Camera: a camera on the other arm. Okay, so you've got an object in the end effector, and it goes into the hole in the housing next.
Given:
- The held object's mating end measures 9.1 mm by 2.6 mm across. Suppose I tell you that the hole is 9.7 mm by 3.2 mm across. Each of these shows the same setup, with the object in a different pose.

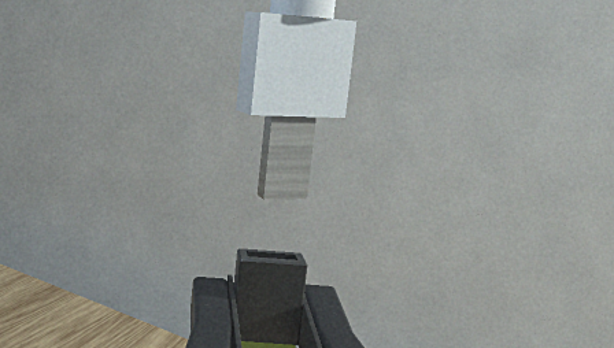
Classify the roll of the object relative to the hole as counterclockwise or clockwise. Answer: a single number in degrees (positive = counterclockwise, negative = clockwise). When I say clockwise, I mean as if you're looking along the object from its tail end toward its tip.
21

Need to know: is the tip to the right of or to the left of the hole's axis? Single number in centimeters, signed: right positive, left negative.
0.08

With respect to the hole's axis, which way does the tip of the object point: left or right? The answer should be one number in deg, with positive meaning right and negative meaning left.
0
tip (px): (282, 197)
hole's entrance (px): (271, 255)
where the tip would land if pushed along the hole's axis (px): (275, 264)

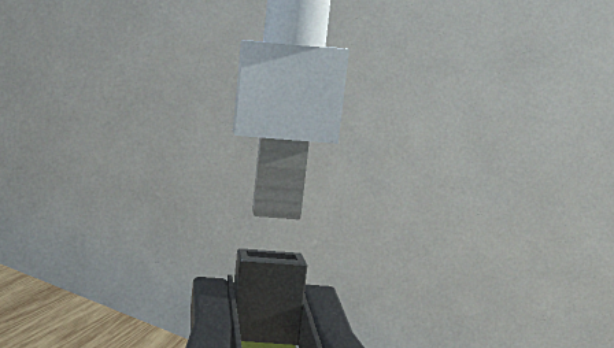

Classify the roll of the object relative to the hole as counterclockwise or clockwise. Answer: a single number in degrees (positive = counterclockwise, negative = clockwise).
0

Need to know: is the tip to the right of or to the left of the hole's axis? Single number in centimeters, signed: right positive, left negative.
0.00

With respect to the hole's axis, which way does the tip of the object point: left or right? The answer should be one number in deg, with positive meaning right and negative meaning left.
0
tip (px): (275, 216)
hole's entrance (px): (271, 255)
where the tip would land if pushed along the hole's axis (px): (271, 255)

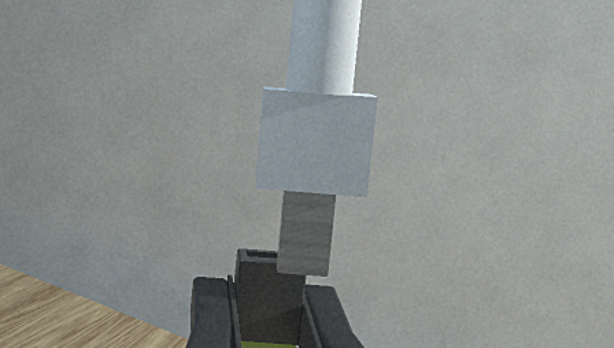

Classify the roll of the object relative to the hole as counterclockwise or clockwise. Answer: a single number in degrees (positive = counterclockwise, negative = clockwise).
-4

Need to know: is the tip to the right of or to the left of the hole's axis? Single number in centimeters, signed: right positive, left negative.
0.58

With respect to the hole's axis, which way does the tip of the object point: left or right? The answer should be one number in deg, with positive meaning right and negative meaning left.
1
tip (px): (301, 272)
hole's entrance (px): (271, 255)
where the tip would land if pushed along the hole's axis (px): (301, 273)

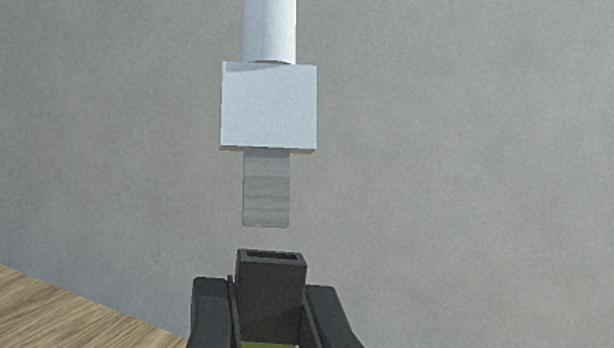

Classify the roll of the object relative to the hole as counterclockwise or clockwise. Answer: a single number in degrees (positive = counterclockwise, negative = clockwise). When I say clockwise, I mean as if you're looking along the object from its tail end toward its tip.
0

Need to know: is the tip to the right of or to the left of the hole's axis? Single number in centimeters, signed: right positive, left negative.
-0.18

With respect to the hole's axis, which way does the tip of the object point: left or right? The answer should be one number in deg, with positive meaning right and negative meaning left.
5
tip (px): (265, 226)
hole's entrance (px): (271, 255)
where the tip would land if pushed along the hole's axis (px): (263, 249)

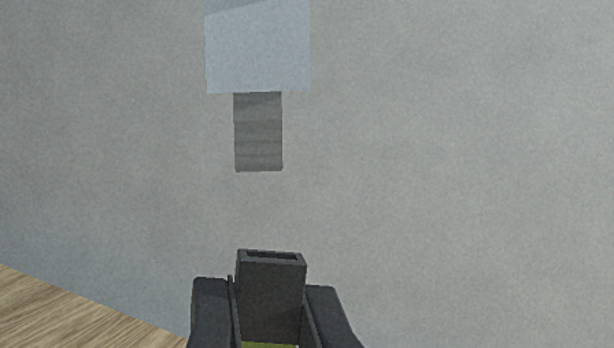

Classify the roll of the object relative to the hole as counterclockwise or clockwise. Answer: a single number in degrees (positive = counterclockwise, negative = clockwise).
-1

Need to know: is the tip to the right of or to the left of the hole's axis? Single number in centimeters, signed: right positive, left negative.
-0.42

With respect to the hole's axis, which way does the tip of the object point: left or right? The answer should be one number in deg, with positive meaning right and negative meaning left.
7
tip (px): (258, 170)
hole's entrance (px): (271, 255)
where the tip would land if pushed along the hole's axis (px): (250, 250)

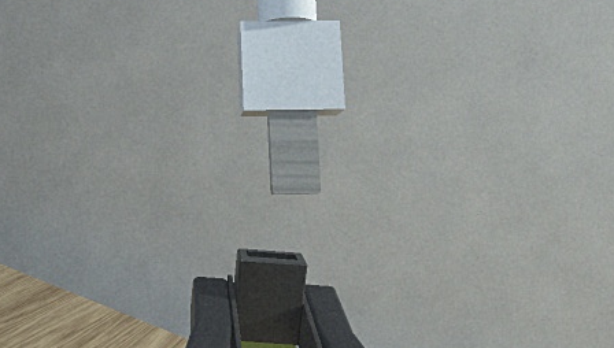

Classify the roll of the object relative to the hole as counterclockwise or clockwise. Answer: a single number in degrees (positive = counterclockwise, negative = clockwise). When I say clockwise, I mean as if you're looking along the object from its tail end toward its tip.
1

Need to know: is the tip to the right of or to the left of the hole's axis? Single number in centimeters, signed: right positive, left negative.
0.32

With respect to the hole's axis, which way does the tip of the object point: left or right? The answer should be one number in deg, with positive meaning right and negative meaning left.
9
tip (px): (295, 193)
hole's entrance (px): (271, 255)
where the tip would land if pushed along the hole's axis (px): (288, 261)

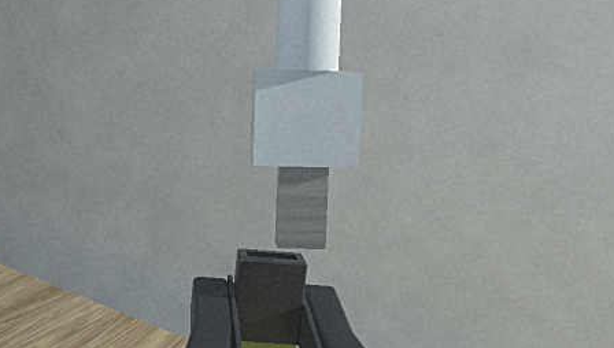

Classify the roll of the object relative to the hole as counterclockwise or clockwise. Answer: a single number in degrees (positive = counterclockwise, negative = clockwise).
0

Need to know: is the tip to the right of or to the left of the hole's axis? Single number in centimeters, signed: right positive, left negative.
0.51

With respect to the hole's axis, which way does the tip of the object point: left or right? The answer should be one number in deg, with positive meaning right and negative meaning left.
4
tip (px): (300, 247)
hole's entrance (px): (271, 255)
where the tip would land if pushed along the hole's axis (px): (298, 265)
